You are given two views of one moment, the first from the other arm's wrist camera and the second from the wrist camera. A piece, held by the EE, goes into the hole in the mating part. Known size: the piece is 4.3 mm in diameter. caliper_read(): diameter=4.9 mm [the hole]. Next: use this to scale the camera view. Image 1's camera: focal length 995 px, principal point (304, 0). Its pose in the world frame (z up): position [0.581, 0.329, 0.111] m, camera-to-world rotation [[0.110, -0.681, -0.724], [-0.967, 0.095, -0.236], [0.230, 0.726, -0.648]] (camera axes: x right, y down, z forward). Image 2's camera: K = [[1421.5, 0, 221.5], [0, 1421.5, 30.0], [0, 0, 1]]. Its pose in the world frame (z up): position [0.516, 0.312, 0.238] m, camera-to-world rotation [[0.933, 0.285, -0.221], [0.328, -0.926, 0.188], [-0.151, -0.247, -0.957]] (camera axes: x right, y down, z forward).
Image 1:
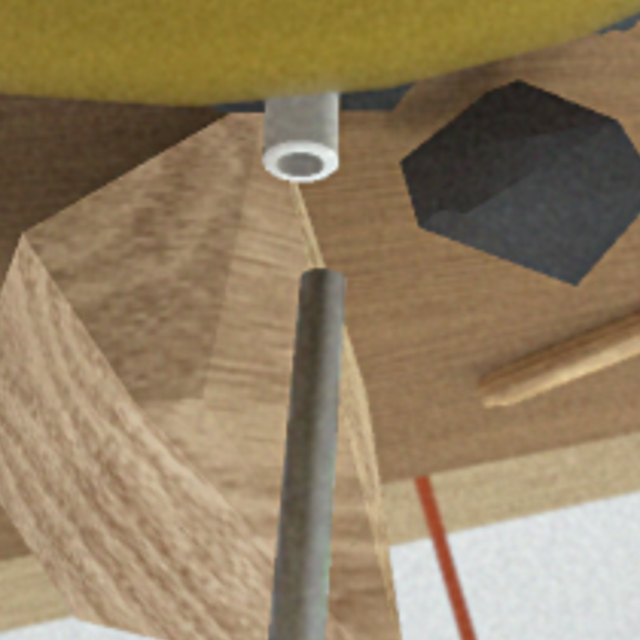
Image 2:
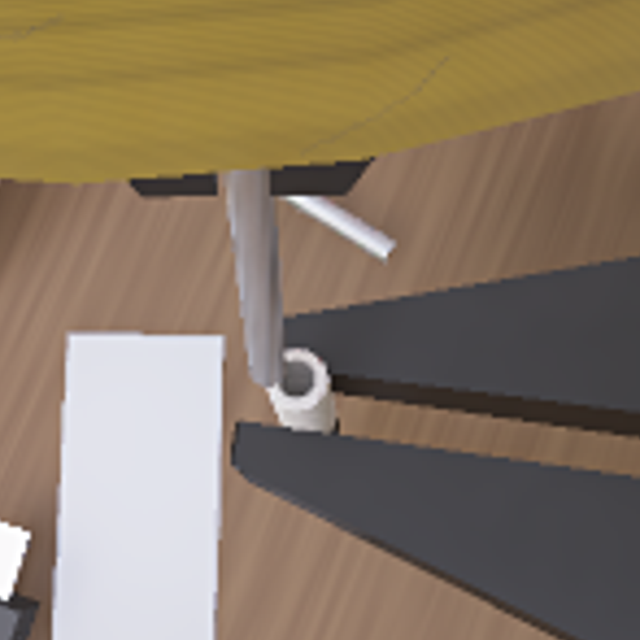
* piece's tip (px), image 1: (323, 279)
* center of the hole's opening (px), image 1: (300, 164)
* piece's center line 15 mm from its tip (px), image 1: (310, 445)
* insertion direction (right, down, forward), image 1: [0.02, -0.77, 0.63]
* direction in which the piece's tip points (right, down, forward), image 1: [0.08, -0.73, 0.68]
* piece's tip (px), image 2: (268, 369)
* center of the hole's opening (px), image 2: (296, 378)
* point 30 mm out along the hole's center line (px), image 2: (271, 301)
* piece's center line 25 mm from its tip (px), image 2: (260, 289)
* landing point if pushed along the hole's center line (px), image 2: (277, 394)
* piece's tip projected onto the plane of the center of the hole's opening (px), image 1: (323, 174)
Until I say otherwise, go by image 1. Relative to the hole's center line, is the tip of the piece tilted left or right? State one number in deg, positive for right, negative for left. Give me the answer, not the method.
+4
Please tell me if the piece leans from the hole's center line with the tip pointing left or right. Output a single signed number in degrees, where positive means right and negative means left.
+4
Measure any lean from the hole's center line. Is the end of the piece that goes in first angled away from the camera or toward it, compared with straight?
away
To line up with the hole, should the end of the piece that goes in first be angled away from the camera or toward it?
toward
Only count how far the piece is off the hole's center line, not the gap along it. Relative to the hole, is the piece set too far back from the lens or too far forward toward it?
Too far back from the lens, 2 mm.
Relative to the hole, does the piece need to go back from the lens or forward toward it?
Forward toward the lens, 2 mm.
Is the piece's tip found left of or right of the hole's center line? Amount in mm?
right, 2 mm
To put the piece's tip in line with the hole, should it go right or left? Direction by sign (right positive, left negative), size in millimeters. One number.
-2
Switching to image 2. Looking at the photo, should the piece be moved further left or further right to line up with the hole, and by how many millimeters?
Further right, 3 mm
